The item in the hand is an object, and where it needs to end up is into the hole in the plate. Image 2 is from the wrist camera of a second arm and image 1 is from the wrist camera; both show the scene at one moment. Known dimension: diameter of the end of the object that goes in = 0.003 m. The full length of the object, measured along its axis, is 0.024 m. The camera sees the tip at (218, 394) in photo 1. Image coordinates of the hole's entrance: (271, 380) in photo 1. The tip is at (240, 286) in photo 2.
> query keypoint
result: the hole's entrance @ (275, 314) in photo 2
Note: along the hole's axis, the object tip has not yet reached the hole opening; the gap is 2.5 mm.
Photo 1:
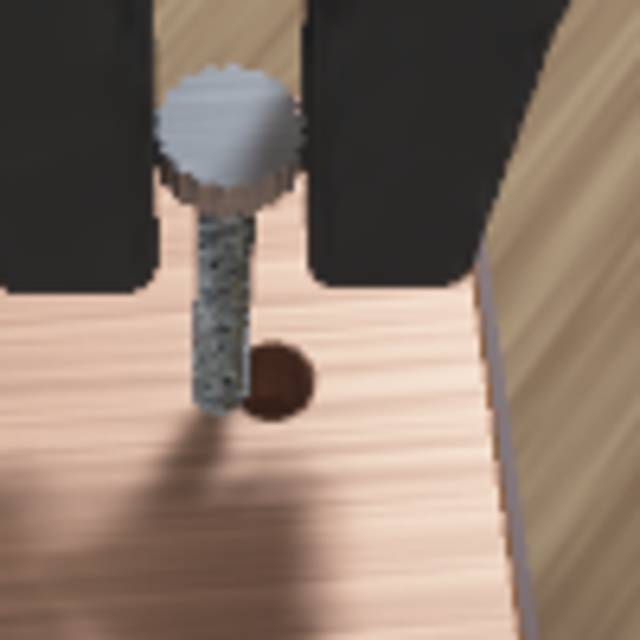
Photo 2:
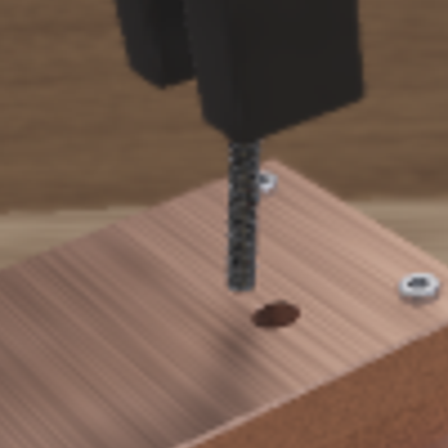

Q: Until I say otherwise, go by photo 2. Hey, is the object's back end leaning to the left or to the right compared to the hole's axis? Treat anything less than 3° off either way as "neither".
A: Right

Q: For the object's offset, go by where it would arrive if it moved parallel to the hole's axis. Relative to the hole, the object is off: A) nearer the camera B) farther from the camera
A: B

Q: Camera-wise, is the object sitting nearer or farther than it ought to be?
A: farther

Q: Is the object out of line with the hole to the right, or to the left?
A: left

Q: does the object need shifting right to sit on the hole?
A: yes

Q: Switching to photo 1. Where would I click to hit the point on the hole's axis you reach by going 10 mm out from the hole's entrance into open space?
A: (274, 301)

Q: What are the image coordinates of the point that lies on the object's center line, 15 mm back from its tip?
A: (225, 233)

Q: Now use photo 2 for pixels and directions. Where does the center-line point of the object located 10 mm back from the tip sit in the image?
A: (243, 192)

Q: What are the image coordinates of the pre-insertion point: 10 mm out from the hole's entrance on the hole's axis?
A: (264, 223)

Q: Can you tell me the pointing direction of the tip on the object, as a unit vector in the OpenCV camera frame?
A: [-0.08, 0.82, 0.57]

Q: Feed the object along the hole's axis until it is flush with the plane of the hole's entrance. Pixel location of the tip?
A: (243, 308)

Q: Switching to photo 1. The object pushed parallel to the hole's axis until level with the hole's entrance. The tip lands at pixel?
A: (218, 413)

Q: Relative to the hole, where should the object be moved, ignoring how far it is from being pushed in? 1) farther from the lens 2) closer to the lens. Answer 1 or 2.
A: 1

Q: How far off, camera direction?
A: 2 mm too close to the camera.
